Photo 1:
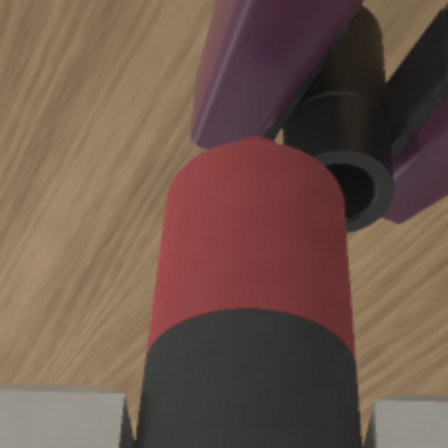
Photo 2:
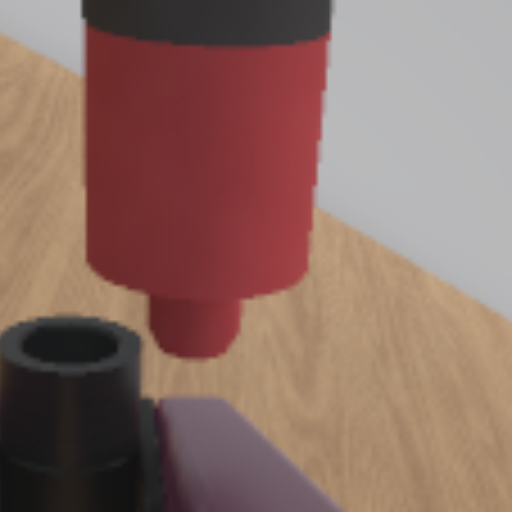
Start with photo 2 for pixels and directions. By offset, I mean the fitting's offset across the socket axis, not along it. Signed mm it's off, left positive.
-9.6 mm
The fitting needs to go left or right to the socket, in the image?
Left
